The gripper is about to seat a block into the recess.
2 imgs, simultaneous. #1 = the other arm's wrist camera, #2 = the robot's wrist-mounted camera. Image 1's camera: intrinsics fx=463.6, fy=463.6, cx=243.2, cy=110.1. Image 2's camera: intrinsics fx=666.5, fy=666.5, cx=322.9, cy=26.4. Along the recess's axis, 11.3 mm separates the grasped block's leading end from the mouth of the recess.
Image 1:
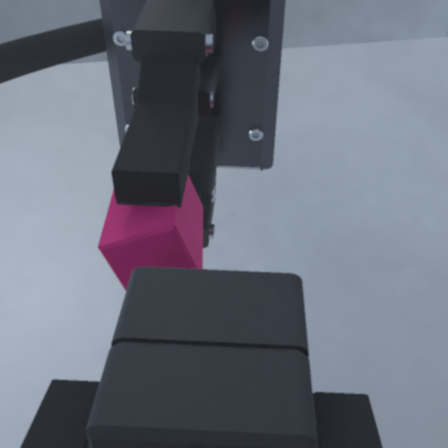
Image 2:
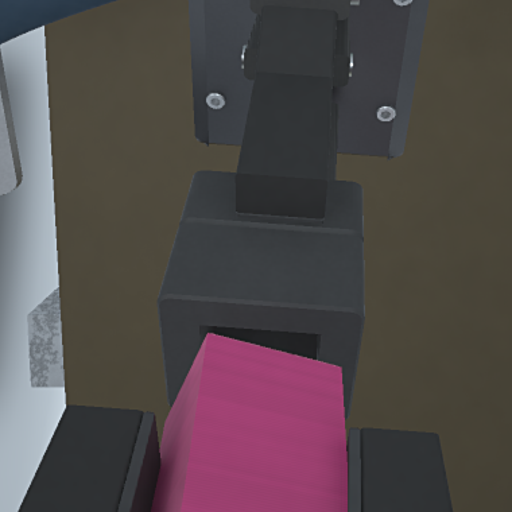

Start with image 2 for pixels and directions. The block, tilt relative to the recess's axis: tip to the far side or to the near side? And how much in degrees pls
6 degrees to the far side
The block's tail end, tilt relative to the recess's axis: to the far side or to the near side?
Near side
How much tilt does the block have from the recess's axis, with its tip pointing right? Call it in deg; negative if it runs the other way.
-3
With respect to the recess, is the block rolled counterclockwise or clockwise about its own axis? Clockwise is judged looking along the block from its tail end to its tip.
Clockwise
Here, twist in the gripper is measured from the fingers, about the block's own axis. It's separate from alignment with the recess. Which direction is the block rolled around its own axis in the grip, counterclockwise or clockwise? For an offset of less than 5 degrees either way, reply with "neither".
Clockwise
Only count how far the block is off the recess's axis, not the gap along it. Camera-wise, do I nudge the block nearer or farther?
farther
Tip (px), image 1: (151, 266)
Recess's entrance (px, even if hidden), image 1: (217, 321)
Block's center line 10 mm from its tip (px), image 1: (156, 230)
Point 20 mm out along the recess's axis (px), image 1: (224, 234)
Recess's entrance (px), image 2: (259, 365)
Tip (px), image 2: (251, 390)
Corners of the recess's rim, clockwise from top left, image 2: (199, 325), (321, 334), (314, 402), (202, 393)
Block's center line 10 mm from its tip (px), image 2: (245, 482)
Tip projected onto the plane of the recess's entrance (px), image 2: (263, 303)
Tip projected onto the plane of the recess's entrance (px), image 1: (138, 318)
